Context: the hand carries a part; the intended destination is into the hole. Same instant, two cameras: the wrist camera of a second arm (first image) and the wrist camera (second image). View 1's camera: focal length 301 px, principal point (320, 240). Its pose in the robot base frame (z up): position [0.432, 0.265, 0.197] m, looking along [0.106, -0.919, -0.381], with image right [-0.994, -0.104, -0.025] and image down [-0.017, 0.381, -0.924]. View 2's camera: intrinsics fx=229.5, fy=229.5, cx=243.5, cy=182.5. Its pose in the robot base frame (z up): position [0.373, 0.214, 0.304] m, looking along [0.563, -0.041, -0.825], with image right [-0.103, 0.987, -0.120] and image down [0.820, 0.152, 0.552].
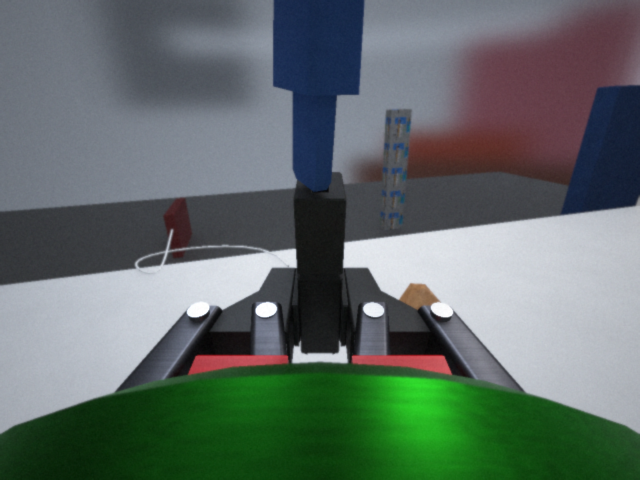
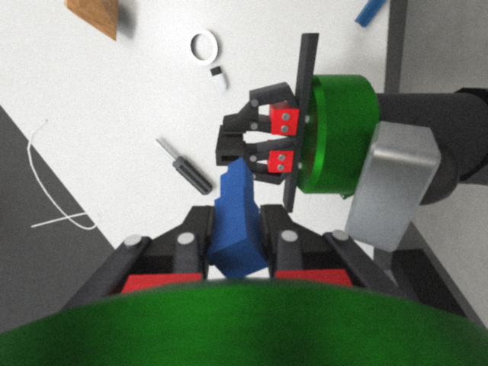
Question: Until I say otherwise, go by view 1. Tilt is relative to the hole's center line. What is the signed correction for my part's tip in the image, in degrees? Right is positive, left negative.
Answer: 3°

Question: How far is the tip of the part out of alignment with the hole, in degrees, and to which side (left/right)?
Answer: 3 degrees, left

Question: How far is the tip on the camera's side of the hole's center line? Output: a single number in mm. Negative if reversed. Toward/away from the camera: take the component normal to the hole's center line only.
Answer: +3.9

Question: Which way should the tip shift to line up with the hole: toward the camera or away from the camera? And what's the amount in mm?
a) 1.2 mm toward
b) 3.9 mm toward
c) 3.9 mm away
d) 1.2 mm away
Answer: c

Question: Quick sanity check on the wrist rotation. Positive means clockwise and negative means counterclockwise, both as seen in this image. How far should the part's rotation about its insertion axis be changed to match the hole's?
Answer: 30°

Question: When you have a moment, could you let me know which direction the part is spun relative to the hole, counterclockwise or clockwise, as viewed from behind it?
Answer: Counterclockwise

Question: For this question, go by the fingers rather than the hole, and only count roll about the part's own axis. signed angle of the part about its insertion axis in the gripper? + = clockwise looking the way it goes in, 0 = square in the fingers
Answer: -30°

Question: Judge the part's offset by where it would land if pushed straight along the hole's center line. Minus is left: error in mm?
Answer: -2.0 mm

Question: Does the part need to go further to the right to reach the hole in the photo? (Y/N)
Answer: Y
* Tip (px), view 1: (310, 183)
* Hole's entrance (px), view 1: (320, 183)
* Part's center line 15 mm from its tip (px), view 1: (313, 107)
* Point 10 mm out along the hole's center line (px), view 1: (320, 138)
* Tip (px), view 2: (236, 162)
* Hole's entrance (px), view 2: (230, 158)
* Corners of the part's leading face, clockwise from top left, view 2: (229, 163), (241, 157), (243, 161), (231, 167)
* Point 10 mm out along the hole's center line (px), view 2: (229, 166)
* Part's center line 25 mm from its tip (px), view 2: (236, 183)
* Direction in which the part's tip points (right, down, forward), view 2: [-0.03, -0.50, 0.87]
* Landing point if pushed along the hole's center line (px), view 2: (236, 161)
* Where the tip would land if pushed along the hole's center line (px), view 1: (310, 190)

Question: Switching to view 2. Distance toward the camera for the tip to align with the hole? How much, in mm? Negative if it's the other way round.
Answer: +1.8

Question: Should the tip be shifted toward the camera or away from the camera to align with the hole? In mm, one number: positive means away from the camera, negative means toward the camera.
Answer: -1.8
